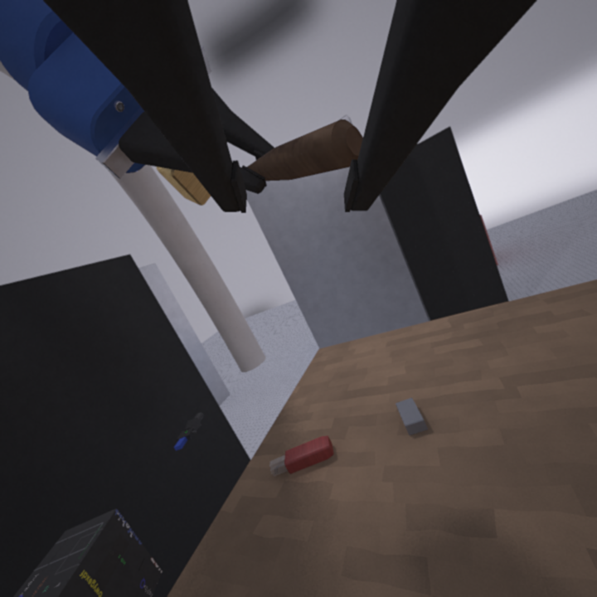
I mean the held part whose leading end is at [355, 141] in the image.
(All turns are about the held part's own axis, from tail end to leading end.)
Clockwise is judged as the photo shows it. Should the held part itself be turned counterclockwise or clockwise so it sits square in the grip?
clockwise
